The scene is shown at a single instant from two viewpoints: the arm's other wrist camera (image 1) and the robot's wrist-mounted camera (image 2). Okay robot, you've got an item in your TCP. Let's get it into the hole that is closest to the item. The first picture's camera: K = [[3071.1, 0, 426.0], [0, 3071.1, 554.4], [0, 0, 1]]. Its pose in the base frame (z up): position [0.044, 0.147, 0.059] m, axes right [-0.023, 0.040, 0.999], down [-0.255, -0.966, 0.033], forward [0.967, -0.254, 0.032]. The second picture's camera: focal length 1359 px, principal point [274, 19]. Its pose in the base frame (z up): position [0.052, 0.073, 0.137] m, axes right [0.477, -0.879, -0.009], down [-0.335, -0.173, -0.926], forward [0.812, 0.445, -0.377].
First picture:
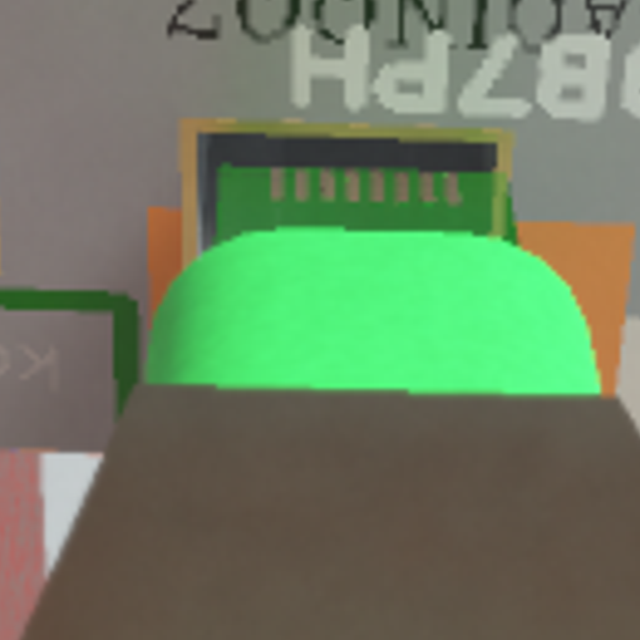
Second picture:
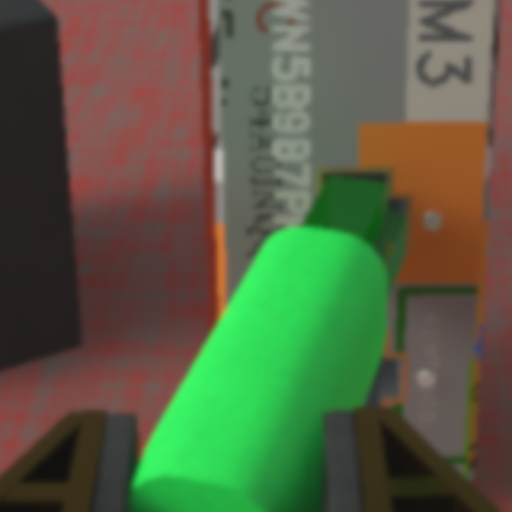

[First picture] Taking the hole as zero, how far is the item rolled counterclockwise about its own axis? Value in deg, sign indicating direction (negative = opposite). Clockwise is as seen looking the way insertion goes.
0
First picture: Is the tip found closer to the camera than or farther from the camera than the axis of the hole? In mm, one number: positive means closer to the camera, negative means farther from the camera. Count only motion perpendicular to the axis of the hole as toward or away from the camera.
0
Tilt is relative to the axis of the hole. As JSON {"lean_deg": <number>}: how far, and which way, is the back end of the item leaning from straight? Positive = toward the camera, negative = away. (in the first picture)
{"lean_deg": 17}
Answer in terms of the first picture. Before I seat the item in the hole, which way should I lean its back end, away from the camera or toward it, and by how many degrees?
Away from the camera, by 17 degrees.
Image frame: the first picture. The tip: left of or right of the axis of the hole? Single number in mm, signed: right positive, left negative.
1
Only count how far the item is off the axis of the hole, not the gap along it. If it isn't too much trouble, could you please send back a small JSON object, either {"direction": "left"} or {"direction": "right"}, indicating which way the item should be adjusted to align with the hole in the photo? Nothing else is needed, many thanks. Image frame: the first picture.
{"direction": "left"}
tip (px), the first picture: [361, 243]
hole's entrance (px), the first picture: [344, 207]
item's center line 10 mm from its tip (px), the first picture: [365, 339]
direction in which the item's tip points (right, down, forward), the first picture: [-0.04, -0.45, 0.89]
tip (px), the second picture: [357, 225]
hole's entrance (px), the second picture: [354, 221]
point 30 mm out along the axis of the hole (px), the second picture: [375, 392]
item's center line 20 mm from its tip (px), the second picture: [310, 325]
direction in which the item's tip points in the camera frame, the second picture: [0.28, -0.34, 0.90]
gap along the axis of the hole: 2 mm
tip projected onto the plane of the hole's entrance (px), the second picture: [356, 215]
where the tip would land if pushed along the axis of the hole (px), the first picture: [362, 212]
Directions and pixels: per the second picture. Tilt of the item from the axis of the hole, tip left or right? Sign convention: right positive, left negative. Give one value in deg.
17
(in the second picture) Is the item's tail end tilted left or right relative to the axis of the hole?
left
